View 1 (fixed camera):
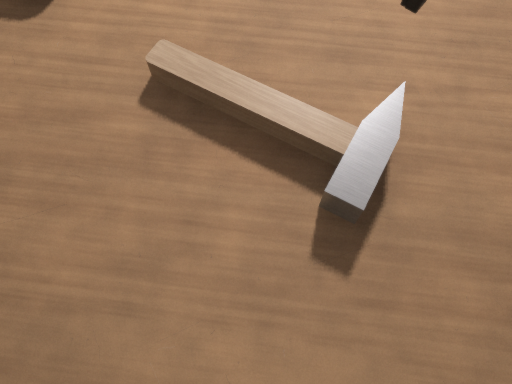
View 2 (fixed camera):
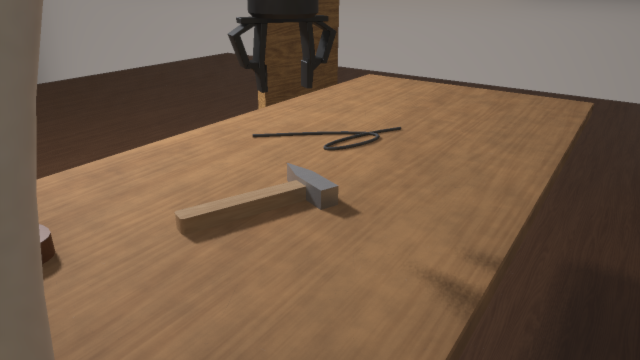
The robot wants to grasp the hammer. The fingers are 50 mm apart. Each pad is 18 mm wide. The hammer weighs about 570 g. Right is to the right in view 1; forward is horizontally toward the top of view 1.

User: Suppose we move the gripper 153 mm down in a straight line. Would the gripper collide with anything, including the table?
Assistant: Yes
